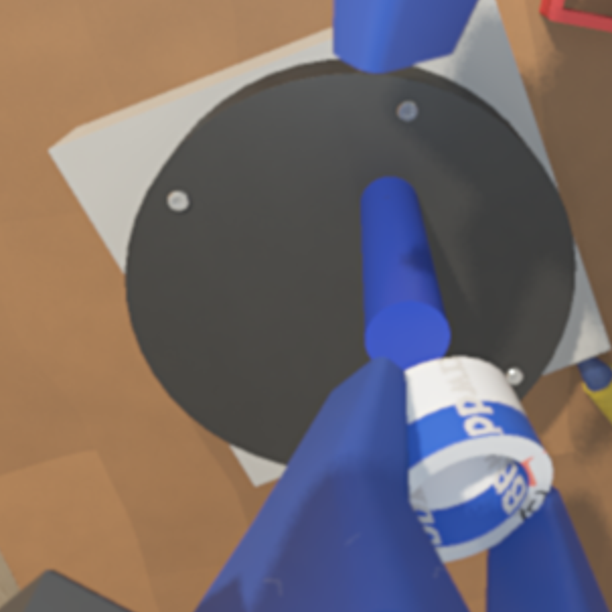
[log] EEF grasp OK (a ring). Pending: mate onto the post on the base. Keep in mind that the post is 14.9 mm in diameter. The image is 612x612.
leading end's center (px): (434, 420)
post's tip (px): (407, 338)
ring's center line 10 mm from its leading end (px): (456, 476)
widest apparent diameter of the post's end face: 85 px
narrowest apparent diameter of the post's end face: 72 px
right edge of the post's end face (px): (449, 331)
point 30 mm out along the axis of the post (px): (423, 455)
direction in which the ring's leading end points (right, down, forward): [-0.32, -0.50, 0.80]

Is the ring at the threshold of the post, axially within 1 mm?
no
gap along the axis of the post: 25.0 mm
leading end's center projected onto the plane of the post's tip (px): (419, 328)
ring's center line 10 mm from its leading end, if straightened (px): (442, 468)
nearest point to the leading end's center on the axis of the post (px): (420, 431)

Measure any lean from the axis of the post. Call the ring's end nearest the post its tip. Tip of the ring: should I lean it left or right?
Right.

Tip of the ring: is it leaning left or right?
Left.

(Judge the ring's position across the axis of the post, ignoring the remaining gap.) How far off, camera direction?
1.6 mm too close to the camera.

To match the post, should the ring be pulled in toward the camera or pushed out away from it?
Pushed out

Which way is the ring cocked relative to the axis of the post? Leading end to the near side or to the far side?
near side

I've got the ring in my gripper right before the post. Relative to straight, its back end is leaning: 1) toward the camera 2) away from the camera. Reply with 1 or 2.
2

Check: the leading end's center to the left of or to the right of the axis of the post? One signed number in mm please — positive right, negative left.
2.2

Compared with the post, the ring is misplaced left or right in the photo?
Right
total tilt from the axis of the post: 15.7°
